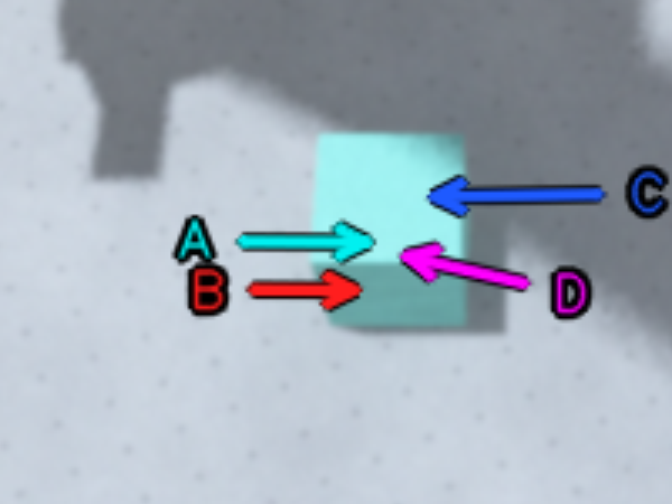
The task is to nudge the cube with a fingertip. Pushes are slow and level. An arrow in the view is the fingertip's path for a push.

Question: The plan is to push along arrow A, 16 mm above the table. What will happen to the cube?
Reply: It slides along with almost no turn.

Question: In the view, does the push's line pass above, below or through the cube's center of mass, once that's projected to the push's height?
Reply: Through it

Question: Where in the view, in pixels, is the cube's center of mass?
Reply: (394, 232)

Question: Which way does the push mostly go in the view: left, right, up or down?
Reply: right

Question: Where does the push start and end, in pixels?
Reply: From (243, 241) to (366, 242)
